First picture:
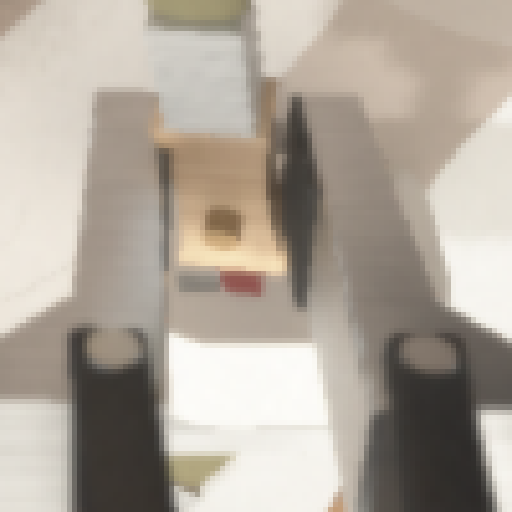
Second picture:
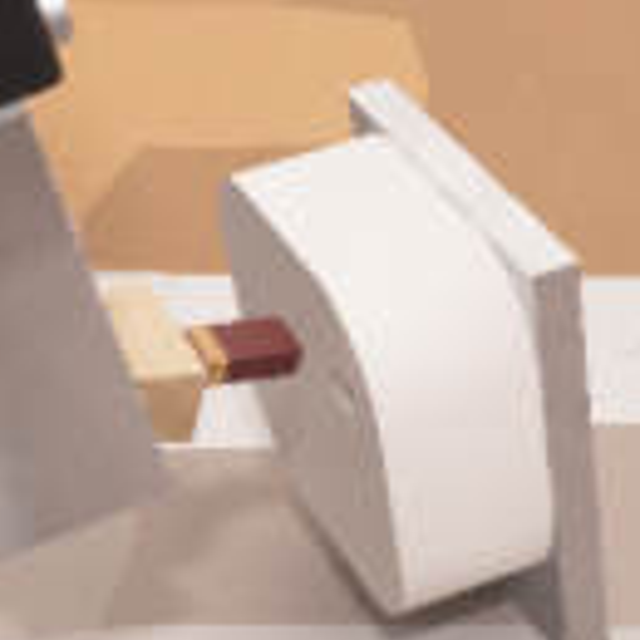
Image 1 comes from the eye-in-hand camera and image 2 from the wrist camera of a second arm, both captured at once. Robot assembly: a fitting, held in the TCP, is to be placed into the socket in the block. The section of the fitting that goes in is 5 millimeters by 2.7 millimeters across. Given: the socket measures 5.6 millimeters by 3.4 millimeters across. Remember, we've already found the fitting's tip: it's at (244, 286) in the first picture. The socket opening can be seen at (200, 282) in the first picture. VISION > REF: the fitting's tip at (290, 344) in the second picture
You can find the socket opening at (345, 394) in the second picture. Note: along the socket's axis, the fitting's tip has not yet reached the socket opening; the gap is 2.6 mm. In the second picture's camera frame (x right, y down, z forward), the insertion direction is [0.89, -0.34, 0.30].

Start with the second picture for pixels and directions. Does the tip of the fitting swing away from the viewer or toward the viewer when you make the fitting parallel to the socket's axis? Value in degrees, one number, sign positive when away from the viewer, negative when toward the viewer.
-14
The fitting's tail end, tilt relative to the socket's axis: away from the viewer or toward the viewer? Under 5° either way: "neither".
toward
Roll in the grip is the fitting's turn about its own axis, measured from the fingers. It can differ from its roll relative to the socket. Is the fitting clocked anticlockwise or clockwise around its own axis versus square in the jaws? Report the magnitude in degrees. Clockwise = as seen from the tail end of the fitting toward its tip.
Can't tell exactly from this view: probably between 18° clockwise and 16° anticlockwise. I'd look again from closer, or from another side.
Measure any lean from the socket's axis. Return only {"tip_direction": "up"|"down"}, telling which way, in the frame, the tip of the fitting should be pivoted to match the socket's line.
{"tip_direction": "up"}
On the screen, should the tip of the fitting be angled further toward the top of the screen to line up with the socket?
Yes
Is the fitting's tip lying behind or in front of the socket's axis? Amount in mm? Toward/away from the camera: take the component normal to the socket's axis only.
behind, 2.7 mm
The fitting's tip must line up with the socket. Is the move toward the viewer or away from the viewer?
toward
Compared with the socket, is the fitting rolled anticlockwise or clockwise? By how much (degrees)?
Hard to tell from this view: somewhere between 41° clockwise and 7° clockwise. A closer look or another angle would help.
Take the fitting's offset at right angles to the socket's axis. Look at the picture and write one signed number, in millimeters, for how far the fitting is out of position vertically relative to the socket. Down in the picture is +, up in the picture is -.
-5.6 mm
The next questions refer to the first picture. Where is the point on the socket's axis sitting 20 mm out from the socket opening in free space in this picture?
(201, 164)
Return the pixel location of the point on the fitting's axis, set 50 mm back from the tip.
(204, 42)
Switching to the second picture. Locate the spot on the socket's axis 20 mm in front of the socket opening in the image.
(127, 467)
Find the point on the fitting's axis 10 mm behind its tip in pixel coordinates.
(186, 358)
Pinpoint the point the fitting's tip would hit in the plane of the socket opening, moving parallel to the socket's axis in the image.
(317, 335)
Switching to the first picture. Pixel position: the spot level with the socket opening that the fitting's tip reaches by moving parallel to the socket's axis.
(243, 300)
